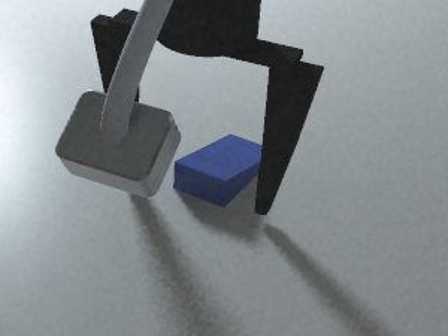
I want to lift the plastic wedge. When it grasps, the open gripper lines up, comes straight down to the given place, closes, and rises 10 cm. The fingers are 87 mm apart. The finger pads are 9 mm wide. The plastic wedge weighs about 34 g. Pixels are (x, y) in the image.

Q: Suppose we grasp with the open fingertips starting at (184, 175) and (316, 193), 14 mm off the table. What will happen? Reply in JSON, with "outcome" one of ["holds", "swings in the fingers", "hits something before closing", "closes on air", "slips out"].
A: {"outcome": "hits something before closing"}
